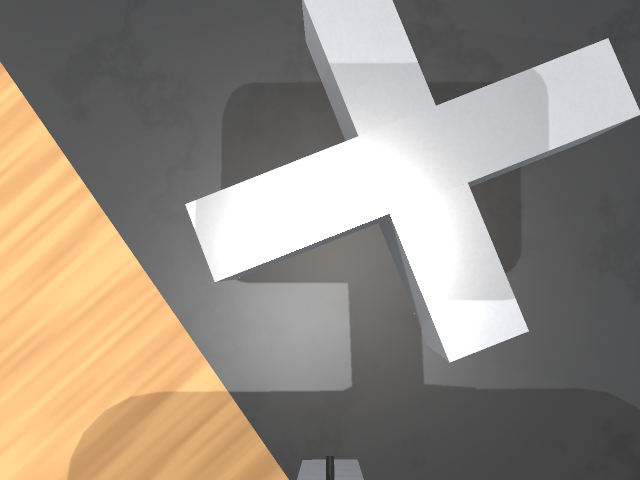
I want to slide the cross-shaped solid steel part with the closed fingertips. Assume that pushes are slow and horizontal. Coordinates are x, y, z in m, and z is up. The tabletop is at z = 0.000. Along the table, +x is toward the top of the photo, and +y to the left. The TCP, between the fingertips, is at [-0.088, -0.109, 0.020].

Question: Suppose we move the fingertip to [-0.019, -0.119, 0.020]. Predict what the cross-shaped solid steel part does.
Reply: It slides, and turns clockwise by about 15° (seen from above).
